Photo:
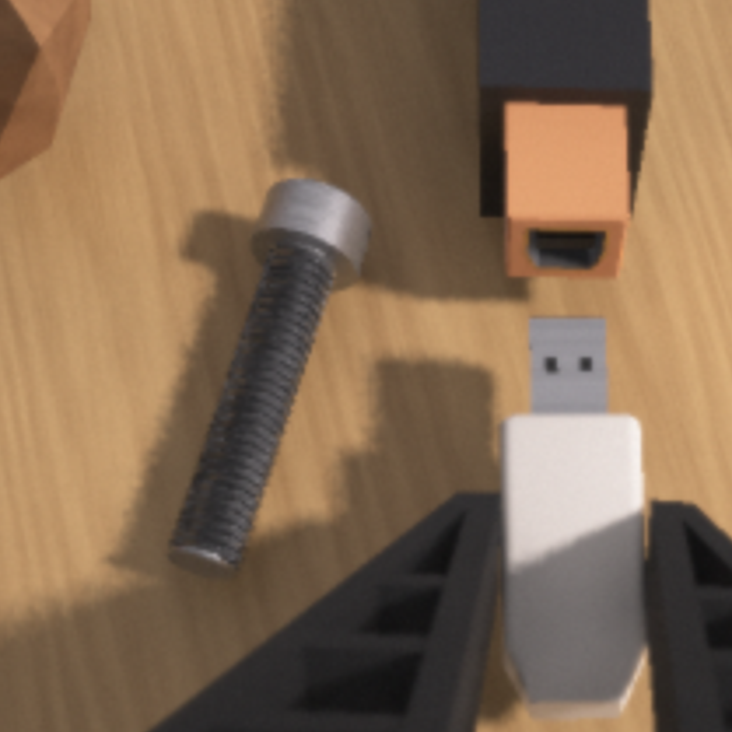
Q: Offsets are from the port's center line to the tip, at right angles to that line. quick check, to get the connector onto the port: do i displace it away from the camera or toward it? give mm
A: toward the camera, 1.8 mm
